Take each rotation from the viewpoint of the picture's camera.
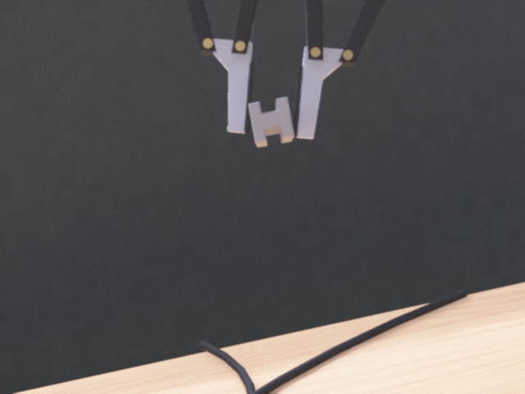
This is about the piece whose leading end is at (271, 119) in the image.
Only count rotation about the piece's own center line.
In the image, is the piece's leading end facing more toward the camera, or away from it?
Toward

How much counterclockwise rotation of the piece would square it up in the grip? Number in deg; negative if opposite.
-15

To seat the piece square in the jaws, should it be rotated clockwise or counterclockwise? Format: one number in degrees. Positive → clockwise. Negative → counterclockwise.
15
